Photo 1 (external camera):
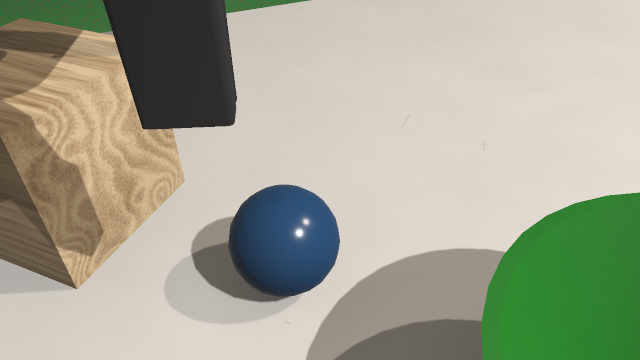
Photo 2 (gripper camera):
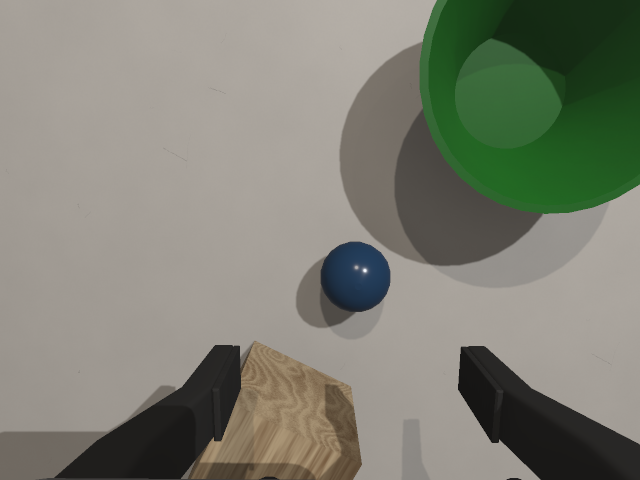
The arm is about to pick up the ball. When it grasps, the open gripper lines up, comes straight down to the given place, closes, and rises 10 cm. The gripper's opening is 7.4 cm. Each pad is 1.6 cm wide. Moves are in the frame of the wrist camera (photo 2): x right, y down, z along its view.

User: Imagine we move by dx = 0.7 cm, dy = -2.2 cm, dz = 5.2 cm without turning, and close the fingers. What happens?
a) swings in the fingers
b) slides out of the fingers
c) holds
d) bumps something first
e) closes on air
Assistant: b
